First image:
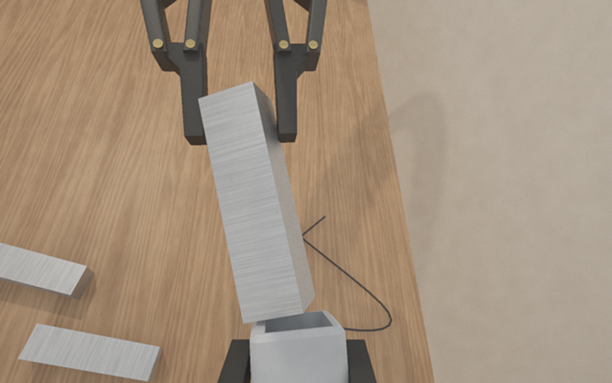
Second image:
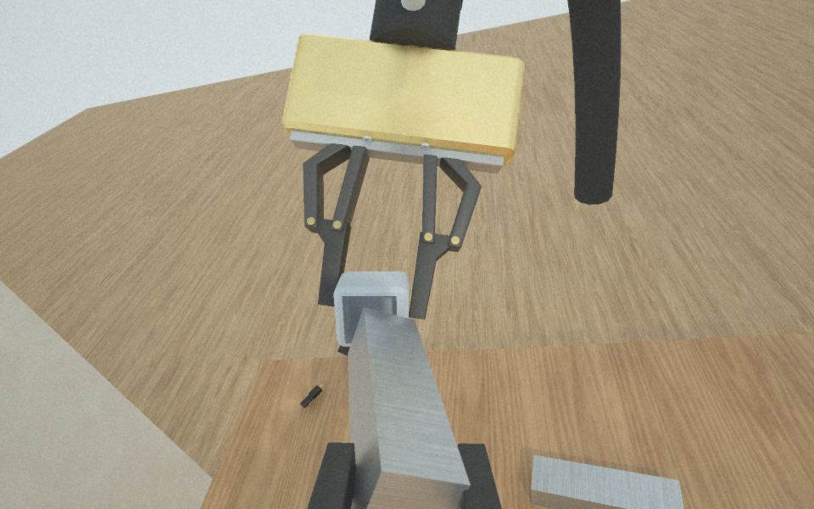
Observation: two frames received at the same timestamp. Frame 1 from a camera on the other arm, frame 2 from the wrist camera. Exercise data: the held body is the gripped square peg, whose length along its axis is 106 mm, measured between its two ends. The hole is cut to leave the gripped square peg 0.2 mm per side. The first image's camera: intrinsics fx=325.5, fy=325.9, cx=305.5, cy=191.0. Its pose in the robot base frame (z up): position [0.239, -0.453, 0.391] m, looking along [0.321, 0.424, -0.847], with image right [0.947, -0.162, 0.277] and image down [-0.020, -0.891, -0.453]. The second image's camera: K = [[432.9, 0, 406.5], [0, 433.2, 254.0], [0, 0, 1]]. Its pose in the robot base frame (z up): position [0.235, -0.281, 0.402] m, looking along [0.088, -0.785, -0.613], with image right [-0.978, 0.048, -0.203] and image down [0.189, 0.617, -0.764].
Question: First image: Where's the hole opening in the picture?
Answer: (296, 320)

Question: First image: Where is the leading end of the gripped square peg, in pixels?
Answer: (282, 308)

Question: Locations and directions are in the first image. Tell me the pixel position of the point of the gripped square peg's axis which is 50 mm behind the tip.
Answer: (260, 206)

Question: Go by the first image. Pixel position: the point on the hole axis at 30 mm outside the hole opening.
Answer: (292, 254)

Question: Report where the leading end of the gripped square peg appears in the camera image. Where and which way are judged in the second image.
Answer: (381, 336)

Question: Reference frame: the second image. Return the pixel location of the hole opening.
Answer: (370, 320)

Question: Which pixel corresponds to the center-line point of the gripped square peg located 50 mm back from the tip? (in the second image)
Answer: (391, 396)

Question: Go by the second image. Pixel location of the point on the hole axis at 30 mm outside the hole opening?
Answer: (363, 351)

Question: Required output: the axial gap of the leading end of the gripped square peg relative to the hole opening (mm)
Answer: 4.3 mm

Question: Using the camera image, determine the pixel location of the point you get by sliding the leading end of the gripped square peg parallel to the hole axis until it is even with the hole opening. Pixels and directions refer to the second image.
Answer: (381, 332)

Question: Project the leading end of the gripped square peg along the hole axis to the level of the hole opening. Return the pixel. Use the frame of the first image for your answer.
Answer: (282, 318)

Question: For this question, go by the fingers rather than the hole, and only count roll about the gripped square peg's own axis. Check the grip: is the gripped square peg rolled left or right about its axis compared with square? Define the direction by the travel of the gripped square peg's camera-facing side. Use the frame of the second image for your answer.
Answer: right

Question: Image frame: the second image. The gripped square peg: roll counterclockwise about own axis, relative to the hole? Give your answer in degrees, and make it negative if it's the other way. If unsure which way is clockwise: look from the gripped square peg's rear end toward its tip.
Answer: -20

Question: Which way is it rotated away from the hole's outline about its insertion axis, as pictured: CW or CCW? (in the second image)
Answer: CW

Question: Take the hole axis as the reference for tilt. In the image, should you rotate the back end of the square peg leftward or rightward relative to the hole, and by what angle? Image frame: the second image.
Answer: Leftward, 9°

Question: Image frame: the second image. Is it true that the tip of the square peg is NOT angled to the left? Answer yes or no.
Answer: no

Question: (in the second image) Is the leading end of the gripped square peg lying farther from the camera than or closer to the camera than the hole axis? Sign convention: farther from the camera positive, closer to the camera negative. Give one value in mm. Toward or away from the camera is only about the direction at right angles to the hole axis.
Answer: 6.3

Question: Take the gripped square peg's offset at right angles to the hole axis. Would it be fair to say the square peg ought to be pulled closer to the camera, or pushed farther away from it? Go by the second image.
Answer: pulled

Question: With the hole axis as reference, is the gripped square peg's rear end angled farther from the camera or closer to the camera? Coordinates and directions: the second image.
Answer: closer
